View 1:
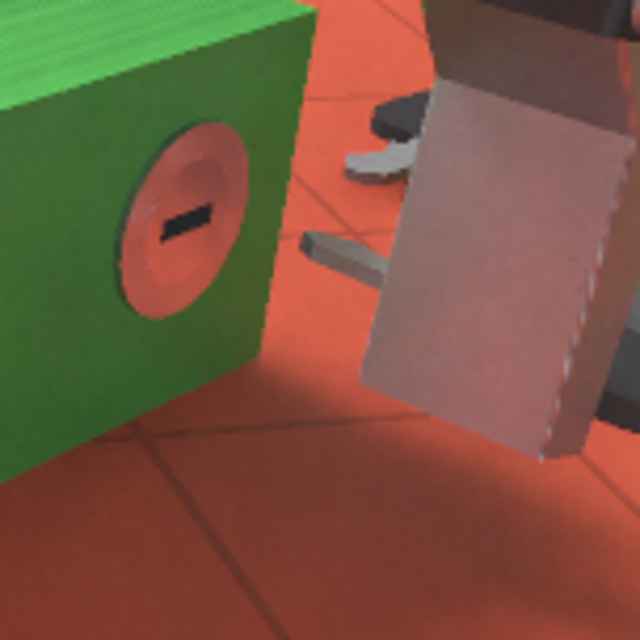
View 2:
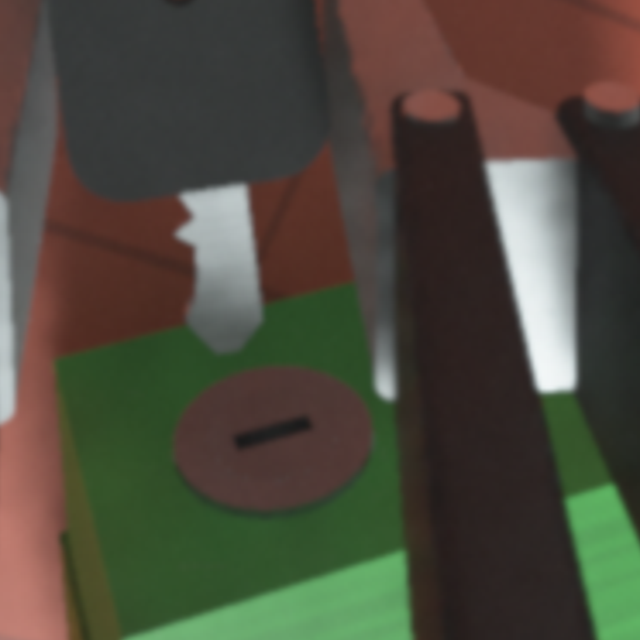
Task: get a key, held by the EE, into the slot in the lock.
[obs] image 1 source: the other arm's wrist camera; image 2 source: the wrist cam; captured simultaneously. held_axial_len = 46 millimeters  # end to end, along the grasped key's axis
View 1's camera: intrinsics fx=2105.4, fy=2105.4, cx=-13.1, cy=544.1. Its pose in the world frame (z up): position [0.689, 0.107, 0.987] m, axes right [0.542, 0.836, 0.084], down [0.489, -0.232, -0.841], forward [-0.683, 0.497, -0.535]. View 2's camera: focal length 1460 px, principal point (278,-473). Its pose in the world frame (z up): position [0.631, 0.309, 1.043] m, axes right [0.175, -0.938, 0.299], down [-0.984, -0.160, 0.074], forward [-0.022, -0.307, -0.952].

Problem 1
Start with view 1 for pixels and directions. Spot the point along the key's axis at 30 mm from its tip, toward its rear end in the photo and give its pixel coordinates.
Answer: (561,348)
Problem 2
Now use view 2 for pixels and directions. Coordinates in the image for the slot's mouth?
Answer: (273,432)
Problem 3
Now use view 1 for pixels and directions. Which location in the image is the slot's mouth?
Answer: (186,222)
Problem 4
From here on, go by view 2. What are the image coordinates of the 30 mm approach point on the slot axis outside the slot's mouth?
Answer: (254,174)
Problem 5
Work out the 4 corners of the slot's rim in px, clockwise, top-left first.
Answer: (231,436), (307,414), (314,429), (237,451)
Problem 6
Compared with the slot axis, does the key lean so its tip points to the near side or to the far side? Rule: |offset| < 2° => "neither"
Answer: neither
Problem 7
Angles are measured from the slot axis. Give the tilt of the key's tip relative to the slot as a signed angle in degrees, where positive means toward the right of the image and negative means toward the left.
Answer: +3°
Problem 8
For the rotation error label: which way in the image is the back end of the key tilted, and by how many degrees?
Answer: Left, 3°
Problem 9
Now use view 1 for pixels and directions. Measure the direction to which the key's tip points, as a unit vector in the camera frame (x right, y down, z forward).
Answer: [-0.76, -0.43, 0.49]
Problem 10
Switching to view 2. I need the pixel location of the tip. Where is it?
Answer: (227,346)
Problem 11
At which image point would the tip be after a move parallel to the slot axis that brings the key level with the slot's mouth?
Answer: (235,452)
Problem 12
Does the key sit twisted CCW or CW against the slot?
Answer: It sits twisted 13° CW.
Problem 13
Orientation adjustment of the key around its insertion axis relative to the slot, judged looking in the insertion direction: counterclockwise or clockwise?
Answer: counterclockwise
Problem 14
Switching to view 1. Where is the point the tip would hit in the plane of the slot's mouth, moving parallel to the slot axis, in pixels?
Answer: (214,200)
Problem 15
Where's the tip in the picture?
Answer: (306,238)
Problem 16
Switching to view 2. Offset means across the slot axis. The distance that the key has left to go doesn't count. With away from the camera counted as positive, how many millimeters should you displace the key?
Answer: 2.3 mm
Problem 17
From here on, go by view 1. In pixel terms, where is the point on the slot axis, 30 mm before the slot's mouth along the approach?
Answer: (423,322)
